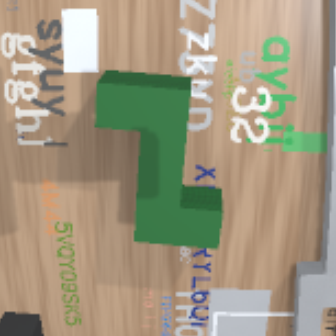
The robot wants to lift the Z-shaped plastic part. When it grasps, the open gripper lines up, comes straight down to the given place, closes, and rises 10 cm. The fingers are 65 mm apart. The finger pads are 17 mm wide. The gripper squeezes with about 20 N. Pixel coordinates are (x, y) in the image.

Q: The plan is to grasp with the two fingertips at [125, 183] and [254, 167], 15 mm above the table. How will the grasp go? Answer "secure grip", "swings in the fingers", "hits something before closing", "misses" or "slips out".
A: secure grip
